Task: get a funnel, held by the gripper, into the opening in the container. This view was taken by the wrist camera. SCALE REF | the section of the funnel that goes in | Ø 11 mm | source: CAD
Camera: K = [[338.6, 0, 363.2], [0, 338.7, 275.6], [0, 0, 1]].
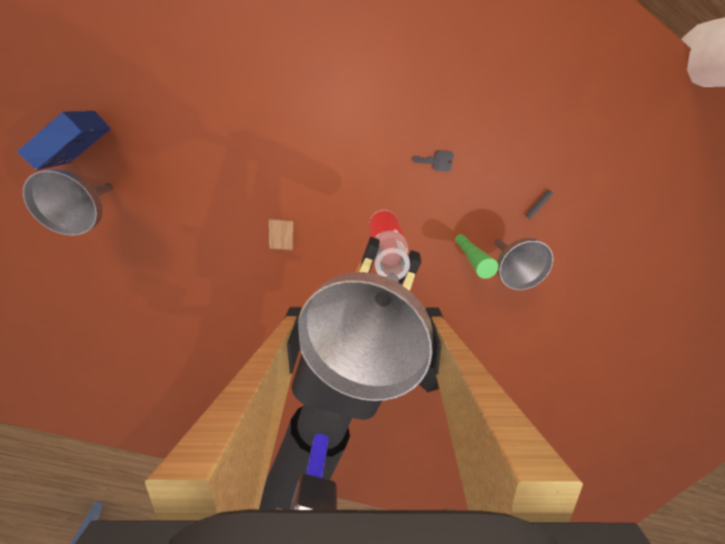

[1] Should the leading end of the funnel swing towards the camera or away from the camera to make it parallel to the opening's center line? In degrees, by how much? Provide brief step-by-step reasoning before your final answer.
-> Leading end at (392,279)
50 mm back along its center line: (375,313)
If it were straight, that would be at (399,315)
The difference has a component of 4.5 px towards the camera
At about 1.64 px/mm, that's 4.5 / 1.64 = 2.7 mm
Its back end leans asin(2.7 / 50) = 3° that way, so its leading end points away from the camera
=> Towards, 3 degrees

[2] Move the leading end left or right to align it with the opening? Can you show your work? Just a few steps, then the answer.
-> Leading end at (392,279), opening at (392,264)
Gap along the axis ≈ 12.5 mm
Pushed straight in, it lands at (391,272)
Its miss has a component of 2.8 px left
Scale that way ≈ 1.43 px/mm
Offset = 2.8 / 1.43 = 2.0 mm
=> Right

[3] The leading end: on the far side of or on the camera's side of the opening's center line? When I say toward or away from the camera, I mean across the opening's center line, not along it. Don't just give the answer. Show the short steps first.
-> Leading end at (392,279), opening at (392,264)
Gap along the axis ≈ 12.5 mm
Pushed straight in, it lands at (391,272)
Its miss has a component of 7.0 px away from the camera
Scale that way ≈ 1.32 px/mm
Offset = 7.0 / 1.32 = 5.3 mm
=> Far side

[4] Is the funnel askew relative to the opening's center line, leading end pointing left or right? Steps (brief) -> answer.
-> Leading end at (392,279)
50 mm back along its center line: (375,313)
If it were straight, that would be at (399,315)
The difference has a component of 22.9 px left
At about 1.86 px/mm, that's 22.9 / 1.86 = 12.3 mm
Its back end leans asin(12.3 / 50) = 14° that way, so its leading end points right
=> Right

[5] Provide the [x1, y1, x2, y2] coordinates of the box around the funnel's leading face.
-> [386, 272, 398, 285]

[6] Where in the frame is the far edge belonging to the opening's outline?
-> (394,275)

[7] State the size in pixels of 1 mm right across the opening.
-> 1.4

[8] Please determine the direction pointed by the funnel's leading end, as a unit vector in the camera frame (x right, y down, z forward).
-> [0.25, -0.37, 0.89]
